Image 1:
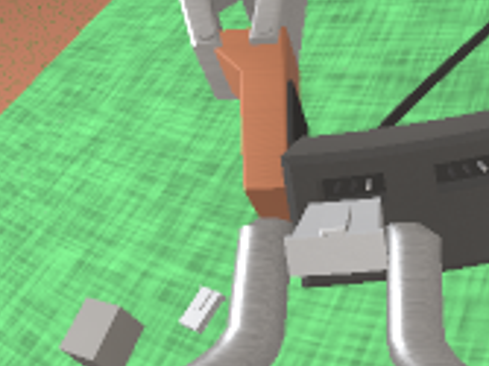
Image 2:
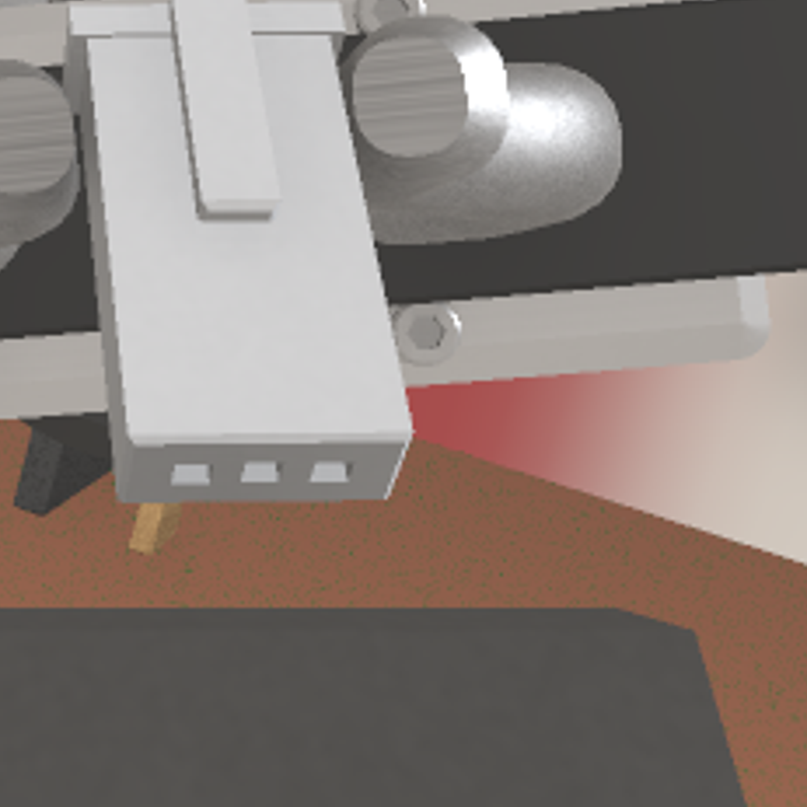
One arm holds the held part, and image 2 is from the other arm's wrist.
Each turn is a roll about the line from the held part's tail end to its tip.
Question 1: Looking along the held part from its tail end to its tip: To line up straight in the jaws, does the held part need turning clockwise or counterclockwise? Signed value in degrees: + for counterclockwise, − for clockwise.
-7
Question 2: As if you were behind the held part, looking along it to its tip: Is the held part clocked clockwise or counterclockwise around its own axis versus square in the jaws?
counterclockwise
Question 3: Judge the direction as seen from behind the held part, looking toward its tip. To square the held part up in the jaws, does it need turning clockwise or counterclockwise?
clockwise
